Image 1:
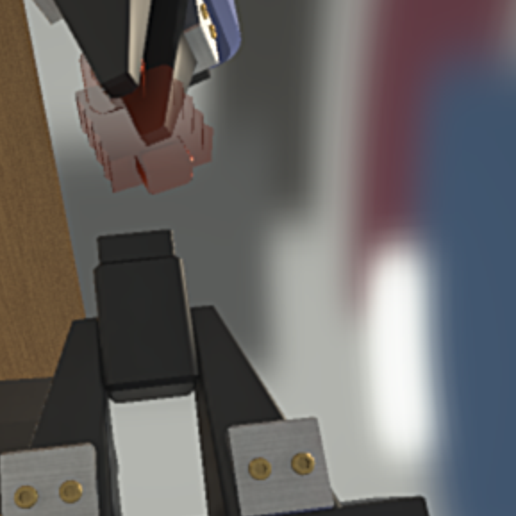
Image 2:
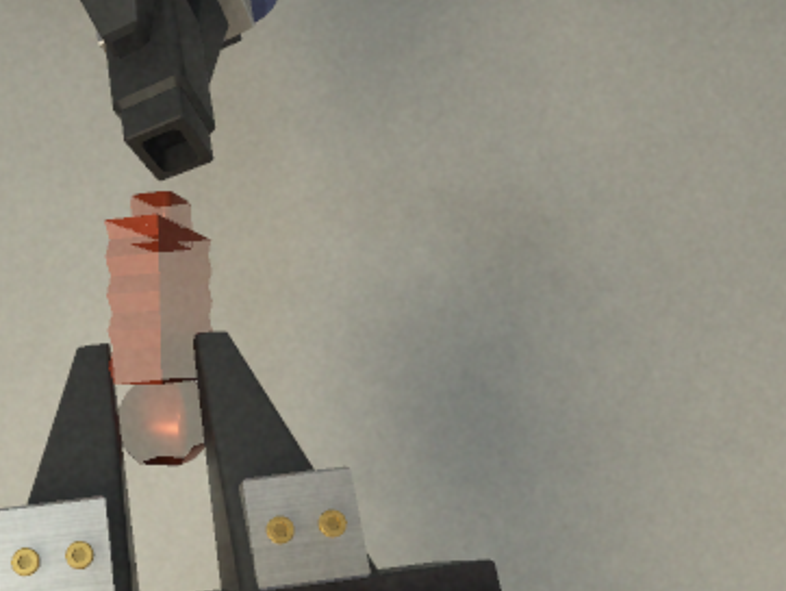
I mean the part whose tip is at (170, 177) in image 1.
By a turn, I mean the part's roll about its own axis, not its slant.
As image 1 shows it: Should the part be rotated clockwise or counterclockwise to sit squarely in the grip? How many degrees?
Counterclockwise, 26 degrees
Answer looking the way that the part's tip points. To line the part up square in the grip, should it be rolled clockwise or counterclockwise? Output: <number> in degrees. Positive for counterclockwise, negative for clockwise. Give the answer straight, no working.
-26
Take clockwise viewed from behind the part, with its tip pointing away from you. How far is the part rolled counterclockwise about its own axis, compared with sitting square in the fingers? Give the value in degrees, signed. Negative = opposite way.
26
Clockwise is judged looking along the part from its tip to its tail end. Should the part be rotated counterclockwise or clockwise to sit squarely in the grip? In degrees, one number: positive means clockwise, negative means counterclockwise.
-26
